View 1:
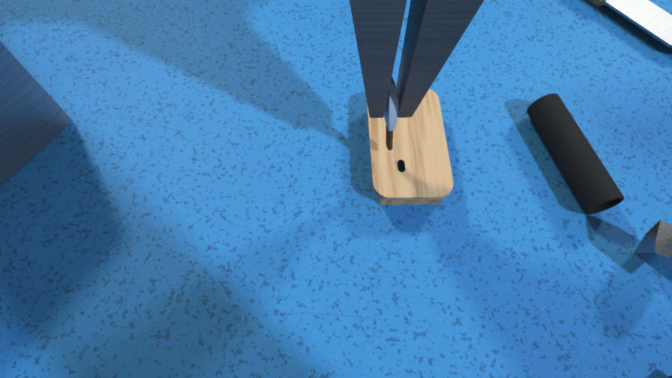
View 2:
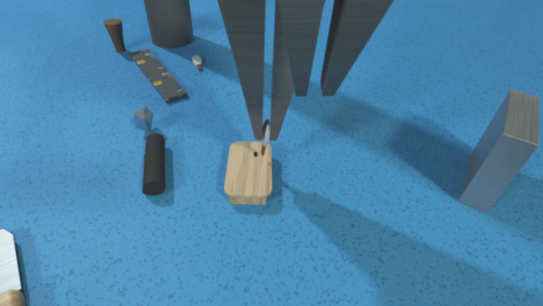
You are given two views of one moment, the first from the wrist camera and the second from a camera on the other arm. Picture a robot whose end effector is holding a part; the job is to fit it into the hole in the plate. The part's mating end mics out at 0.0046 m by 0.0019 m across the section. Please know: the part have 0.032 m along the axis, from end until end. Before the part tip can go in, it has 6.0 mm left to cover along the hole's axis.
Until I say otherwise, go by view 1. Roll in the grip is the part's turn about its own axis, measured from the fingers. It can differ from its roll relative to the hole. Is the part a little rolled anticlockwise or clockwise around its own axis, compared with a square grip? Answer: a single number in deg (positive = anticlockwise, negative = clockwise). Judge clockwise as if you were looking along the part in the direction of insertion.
10

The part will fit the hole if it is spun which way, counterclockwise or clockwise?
clockwise

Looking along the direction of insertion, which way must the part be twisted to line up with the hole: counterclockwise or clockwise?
clockwise

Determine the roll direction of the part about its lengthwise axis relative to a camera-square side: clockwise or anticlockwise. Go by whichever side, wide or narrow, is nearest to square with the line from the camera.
Anticlockwise

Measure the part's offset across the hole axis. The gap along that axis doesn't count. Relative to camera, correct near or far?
Near

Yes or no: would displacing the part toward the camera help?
Yes

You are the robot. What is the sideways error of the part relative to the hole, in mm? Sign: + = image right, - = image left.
-7 mm

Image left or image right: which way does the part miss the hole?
Image left

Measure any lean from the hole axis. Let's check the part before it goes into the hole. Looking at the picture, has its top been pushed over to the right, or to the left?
Left

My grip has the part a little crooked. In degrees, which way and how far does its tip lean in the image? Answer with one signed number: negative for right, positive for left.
-8°

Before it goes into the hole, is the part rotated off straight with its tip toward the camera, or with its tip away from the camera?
It's rotated with its tip toward the camera.

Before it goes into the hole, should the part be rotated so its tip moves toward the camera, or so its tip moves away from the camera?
It should be rotated so its tip moves away from the camera.
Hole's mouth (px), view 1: (401, 165)
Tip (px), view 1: (389, 146)
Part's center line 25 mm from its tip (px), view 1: (390, 96)
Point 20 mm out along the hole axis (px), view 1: (409, 137)
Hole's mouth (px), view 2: (255, 154)
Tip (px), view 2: (262, 153)
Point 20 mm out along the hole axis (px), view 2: (255, 133)
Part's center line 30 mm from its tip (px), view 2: (267, 124)
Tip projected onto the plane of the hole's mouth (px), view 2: (262, 159)
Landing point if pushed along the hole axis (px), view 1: (387, 154)
